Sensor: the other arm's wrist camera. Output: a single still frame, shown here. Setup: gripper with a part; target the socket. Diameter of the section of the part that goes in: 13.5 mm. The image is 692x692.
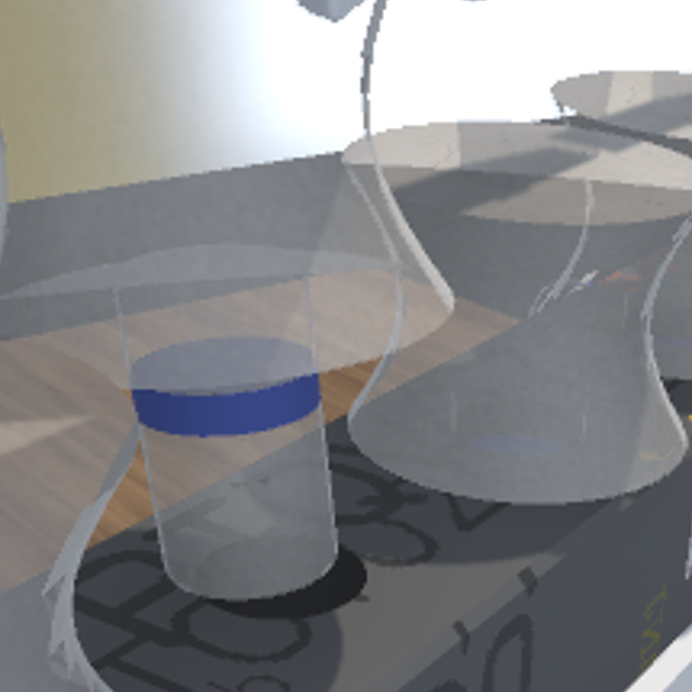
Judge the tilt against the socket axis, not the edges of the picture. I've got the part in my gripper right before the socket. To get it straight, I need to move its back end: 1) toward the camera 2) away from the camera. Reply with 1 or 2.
1

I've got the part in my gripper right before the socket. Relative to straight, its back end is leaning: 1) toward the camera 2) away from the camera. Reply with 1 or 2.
2

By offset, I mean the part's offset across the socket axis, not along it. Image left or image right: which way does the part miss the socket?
Image left

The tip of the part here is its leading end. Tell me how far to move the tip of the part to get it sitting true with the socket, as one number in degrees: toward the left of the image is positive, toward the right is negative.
4.3°

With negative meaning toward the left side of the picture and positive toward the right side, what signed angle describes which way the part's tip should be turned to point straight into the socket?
-4.3°

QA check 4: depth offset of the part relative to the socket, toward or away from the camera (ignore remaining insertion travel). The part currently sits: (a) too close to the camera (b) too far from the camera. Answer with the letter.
a

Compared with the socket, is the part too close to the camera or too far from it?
Too close
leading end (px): (253, 562)
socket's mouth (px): (281, 575)
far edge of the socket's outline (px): (278, 535)
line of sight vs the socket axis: 60.0°
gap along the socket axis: 2.2 mm
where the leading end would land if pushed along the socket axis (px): (254, 586)
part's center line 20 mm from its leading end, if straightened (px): (237, 317)
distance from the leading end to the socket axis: 2.6 mm
